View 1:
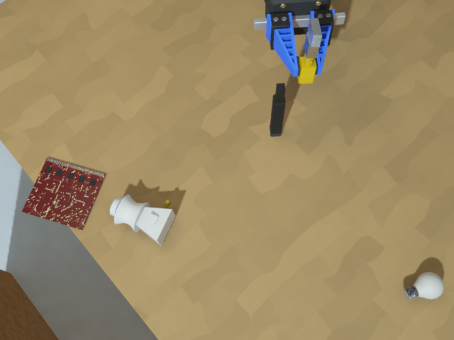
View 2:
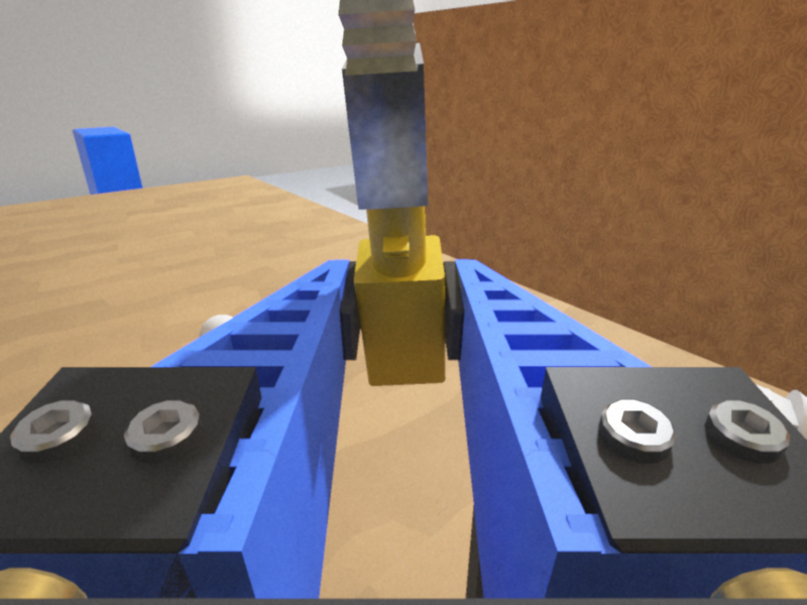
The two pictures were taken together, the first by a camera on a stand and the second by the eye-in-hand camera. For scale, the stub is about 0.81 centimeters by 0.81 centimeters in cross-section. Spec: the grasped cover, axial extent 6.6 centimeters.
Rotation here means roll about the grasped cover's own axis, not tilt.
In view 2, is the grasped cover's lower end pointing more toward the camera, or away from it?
away
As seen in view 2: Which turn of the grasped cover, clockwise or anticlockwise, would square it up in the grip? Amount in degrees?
clockwise, 0.3 degrees
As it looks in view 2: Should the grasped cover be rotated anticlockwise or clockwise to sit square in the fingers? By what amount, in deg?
clockwise, 0.3 degrees
